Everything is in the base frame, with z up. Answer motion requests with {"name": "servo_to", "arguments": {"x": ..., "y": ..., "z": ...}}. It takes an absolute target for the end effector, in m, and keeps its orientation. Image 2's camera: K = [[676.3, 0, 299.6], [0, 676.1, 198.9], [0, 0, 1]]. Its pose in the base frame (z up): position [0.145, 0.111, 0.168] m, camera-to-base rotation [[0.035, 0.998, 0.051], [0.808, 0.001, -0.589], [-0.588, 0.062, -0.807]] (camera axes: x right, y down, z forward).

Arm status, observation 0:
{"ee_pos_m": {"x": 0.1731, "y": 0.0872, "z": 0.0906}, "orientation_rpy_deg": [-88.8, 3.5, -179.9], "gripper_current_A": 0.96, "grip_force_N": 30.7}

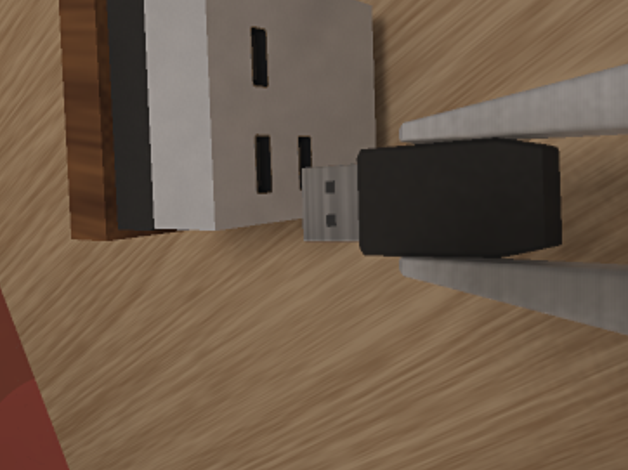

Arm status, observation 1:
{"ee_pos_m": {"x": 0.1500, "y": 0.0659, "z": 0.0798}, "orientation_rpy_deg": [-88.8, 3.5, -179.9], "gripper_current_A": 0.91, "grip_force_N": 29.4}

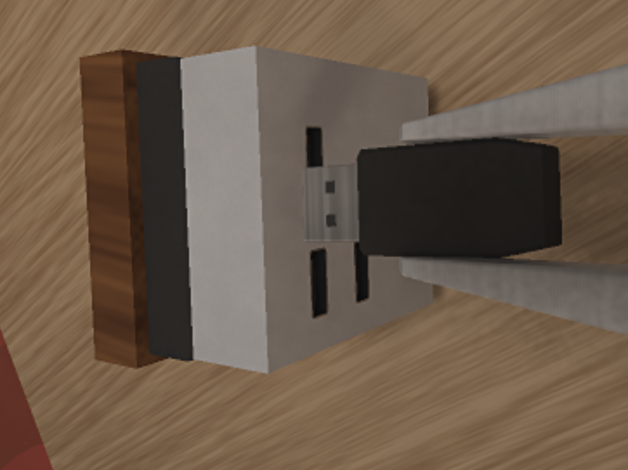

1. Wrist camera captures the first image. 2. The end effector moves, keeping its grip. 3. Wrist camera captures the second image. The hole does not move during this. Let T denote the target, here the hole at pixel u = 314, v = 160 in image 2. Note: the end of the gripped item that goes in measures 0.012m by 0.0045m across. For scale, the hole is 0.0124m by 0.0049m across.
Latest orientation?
[-88.8, 3.5, -179.9]
